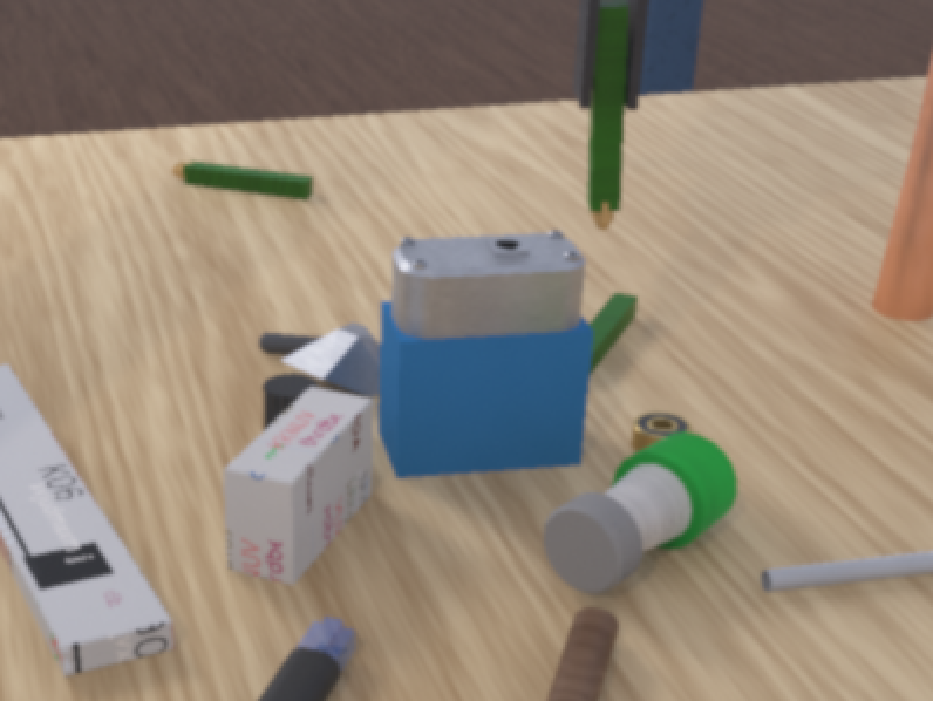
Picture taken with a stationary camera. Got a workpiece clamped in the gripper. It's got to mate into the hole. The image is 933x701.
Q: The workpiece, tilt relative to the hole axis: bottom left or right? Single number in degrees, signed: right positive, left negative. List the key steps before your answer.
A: Bottom at [602, 228]
50 mm back along its center line: [608, 70]
If it were straight, that would be at [618, 67]
The difference has a component of 9.9 px left
At about 3.38 px/mm, that's 9.9 / 3.38 = 2.9 mm
Its rear end leans asin(2.9 / 50) = 3° that way, so its bottom points right
=> 3

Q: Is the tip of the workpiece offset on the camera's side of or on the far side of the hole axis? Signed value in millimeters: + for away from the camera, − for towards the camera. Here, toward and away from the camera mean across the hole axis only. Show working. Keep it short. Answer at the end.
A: Bottom at [602, 228], hole at [507, 244]
Gap along the axis ≈ 3.3 mm
Pushed straight in, it lands at [601, 237]
Its miss has a component of 12.0 px away from the camera
Scale that way ≈ 1.13 px/mm
Offset = 12.0 / 1.13 = 10.6 mm
=> 10.6

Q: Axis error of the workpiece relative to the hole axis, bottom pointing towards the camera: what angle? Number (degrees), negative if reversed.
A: -3

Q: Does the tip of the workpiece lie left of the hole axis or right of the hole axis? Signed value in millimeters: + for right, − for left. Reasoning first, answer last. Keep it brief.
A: Bottom at [602, 228], hole at [507, 244]
Gap along the axis ≈ 3.3 mm
Pushed straight in, it lands at [601, 237]
Its miss has a component of 93.4 px right
Scale that way ≈ 3.2 px/mm
Offset = 93.4 / 3.2 = 29.2 mm
=> 29.2

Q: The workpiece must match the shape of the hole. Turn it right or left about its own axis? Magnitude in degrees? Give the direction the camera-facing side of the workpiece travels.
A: Can't tell exactly from this view: somewhere between 9 degrees left and 34 degrees right. A closer look or another angle would help.
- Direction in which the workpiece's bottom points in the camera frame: [0.05, 0.83, 0.56]
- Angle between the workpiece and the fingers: 5 degrees
